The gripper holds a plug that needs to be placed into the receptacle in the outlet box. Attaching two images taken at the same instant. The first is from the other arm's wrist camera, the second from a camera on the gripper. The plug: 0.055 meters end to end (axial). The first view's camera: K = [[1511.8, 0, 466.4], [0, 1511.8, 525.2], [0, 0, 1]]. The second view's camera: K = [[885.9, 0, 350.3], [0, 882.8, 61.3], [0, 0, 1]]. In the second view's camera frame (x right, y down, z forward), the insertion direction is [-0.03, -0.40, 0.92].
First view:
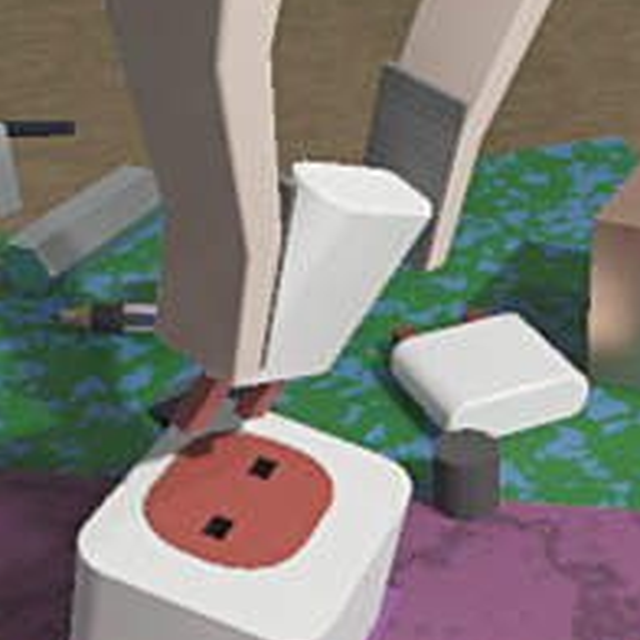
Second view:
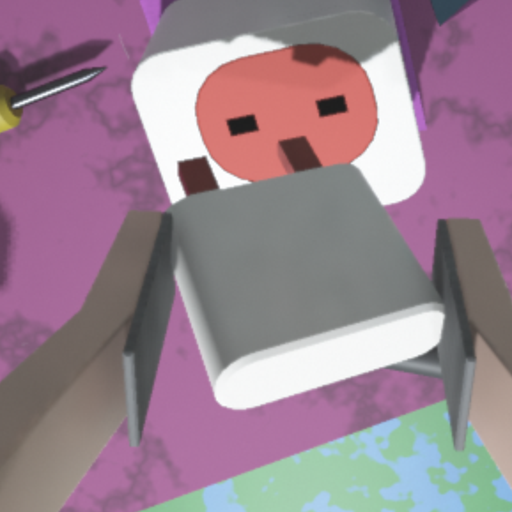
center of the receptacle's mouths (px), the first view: (241, 496)
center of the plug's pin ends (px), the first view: (217, 421)
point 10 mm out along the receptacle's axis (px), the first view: (247, 460)
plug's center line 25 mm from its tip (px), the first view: (283, 319)
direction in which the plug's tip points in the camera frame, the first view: [-0.56, 0.74, 0.37]
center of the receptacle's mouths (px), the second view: (287, 115)
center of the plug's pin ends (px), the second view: (241, 153)
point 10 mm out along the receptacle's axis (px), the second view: (285, 135)
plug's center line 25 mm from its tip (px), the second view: (280, 234)
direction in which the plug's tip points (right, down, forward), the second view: [-0.39, -0.55, 0.74]
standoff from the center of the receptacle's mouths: 23.2 mm
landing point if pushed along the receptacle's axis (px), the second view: (250, 105)
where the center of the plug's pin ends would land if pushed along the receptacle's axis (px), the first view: (203, 509)

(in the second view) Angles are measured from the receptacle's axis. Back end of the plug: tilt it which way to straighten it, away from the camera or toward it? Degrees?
Toward the camera, 9°

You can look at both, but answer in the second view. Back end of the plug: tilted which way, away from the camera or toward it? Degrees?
Away from the camera, 9°

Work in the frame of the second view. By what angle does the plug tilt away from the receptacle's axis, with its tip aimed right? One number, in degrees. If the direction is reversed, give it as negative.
-23

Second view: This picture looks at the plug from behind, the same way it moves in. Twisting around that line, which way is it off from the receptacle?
Clockwise.

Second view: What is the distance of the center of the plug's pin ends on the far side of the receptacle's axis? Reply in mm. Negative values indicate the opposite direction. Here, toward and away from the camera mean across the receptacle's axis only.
-1.6

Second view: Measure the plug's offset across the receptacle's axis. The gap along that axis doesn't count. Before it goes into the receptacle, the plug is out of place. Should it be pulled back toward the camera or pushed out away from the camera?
Pushed out

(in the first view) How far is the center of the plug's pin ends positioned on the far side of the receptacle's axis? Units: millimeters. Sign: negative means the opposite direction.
-5.8

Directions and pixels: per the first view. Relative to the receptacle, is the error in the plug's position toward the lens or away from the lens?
Toward the lens
